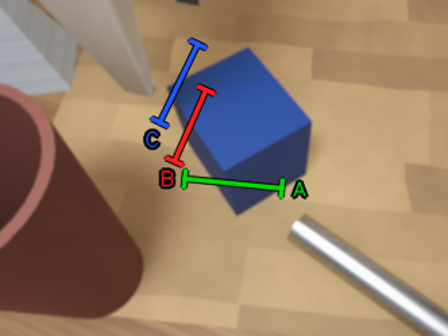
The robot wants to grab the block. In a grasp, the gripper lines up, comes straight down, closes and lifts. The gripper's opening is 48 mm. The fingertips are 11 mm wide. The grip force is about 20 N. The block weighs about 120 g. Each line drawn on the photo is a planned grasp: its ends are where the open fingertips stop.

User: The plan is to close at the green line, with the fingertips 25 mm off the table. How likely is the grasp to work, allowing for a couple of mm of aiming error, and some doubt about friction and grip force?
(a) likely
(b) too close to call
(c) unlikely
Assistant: c
